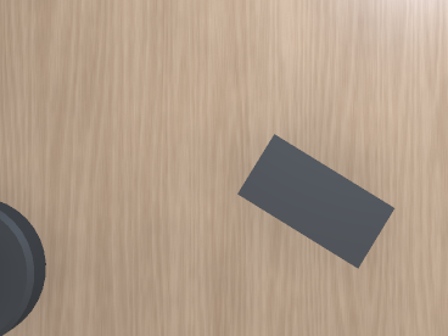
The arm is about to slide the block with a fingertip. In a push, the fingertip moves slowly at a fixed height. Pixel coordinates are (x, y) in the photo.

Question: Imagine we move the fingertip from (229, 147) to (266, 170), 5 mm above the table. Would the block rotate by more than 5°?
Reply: No.

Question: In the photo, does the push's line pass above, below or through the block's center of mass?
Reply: Through it
